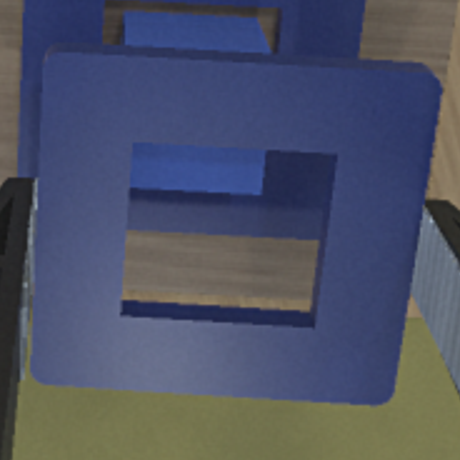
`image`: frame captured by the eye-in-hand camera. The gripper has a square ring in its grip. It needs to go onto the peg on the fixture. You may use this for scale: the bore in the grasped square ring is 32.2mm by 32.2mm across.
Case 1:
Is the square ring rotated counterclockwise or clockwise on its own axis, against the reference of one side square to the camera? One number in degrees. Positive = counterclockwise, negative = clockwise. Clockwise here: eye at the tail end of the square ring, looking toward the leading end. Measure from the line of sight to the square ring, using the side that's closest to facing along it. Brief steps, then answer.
Across its leading end, its midline runs from (37, 211) to (409, 233)
Square to the camera, that would run from (42, 251) to (409, 191)
So it's rolled about 14° clockwise
Final answer: -14
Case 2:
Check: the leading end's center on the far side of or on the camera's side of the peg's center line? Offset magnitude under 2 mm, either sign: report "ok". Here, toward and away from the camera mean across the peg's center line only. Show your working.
Leading end at (223, 222), peg at (195, 125)
Gap along the axis ≈ 7.1 mm
Pushed straight on, it lands at (218, 198)
Its miss has a component of 76.2 px away from the camera
Scale that way ≈ 5.28 px/mm
Offset = 76.2 / 5.28 = 14.4 mm
Final answer: Far side
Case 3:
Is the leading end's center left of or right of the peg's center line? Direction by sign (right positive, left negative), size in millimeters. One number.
1.3
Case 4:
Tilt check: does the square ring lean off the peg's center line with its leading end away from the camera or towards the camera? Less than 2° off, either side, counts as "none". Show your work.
If it were straight, the square ring would be seen about 33° from end-on
It's seen about 34° from end-on
Its tail end leans 34 - 33 = 1° away from the camera, so its leading end points towards the camera
Final answer: none
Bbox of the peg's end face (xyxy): [117, 53, 275, 194]
